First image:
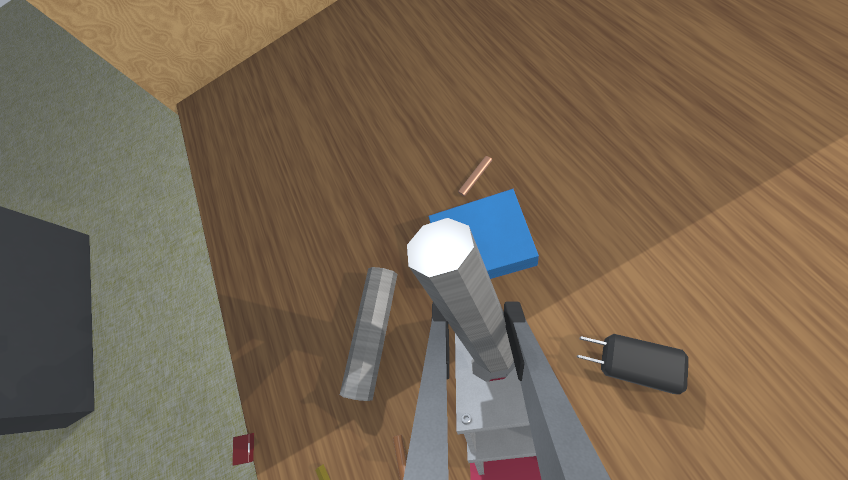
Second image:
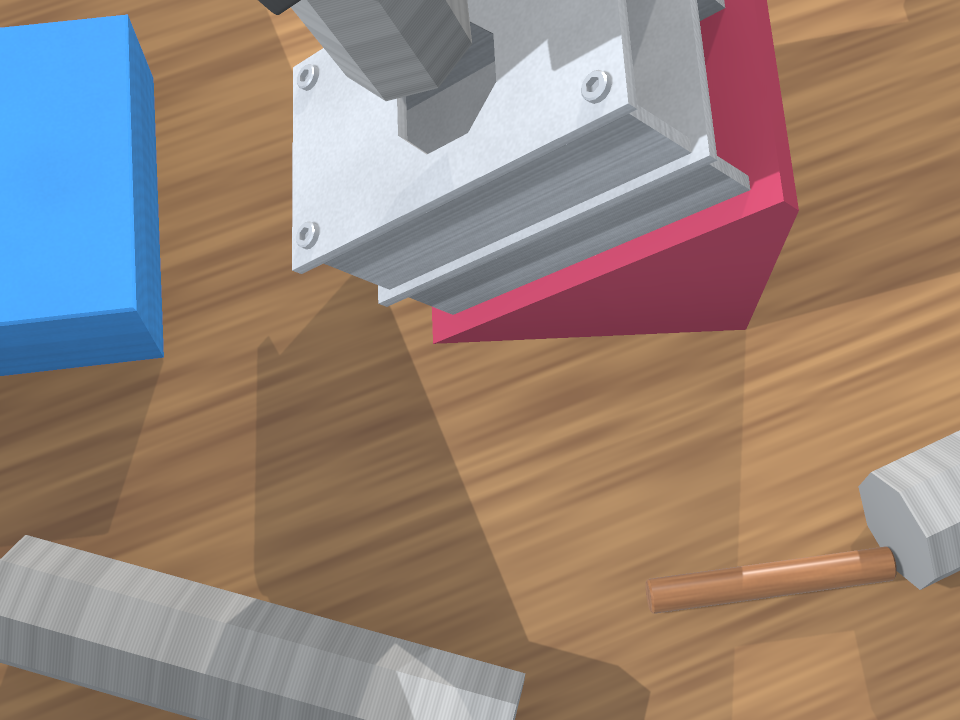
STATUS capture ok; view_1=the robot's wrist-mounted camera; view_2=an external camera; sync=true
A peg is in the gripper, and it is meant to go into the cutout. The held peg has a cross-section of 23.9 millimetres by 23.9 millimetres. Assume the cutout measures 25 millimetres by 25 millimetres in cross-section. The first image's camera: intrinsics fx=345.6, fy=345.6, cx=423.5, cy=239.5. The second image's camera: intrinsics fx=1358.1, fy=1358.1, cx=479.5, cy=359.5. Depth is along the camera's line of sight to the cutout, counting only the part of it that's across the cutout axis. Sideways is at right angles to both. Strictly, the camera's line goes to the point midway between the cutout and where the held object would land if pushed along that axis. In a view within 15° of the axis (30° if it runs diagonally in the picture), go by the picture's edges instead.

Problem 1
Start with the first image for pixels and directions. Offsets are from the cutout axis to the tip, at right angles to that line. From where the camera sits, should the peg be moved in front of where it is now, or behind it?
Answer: behind
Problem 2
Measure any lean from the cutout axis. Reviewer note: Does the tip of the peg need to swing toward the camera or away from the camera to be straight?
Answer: The tip needs to swing 24° toward the camera.
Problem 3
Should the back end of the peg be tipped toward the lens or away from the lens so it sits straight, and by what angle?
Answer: Away from the lens, 24°
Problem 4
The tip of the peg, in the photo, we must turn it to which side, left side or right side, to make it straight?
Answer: left
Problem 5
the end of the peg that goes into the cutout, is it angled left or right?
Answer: right
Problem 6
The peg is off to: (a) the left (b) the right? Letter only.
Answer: b
